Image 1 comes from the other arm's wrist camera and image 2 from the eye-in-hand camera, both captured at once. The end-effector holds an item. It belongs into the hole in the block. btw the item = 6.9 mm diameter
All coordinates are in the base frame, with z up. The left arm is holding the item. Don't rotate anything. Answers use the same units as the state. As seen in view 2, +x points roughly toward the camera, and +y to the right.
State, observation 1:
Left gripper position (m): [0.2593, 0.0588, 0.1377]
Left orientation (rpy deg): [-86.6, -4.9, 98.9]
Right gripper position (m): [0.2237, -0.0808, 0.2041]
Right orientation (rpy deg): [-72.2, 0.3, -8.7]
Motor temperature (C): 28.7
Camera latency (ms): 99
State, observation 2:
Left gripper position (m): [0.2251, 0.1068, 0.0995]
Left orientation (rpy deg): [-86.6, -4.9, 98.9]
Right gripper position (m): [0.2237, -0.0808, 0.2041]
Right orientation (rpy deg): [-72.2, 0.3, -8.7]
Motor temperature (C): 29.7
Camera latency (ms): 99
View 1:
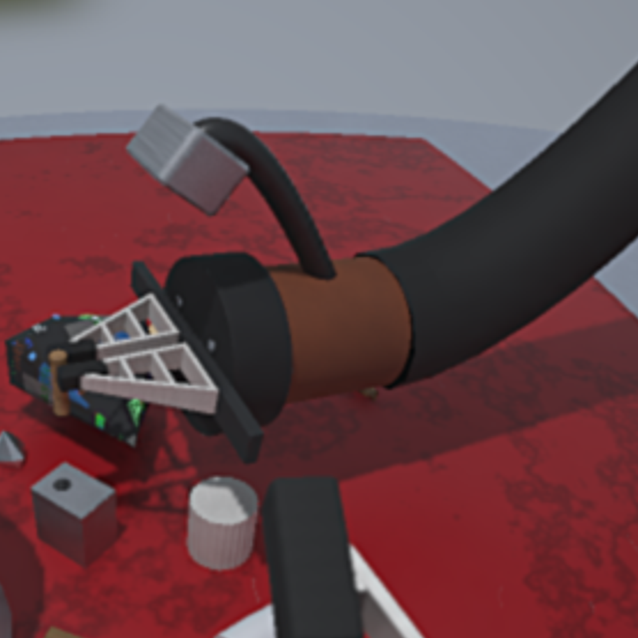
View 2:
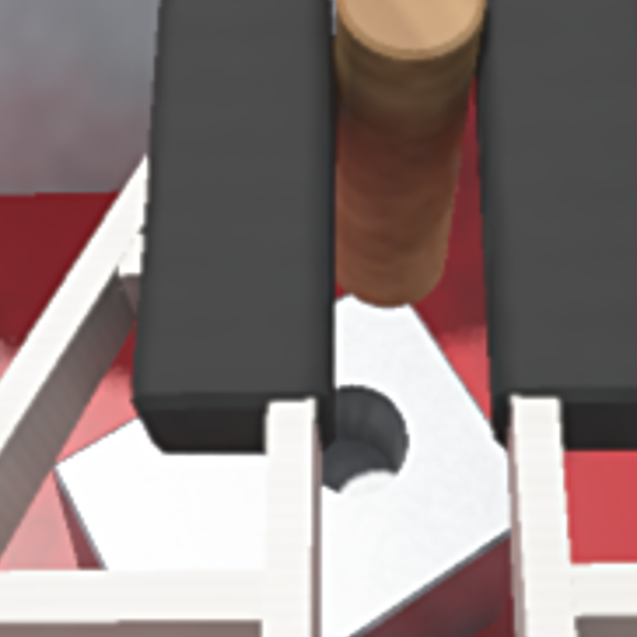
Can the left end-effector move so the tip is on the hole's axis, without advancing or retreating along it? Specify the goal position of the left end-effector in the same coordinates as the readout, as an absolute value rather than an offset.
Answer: [0.2220, 0.1064, 0.0995]

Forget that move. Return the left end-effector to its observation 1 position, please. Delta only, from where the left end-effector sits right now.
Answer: [0.0342, -0.0480, 0.0382]

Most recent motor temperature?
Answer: 29.7 C

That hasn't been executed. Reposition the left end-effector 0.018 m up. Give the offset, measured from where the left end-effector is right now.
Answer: [0.0000, 0.0000, 0.0180]
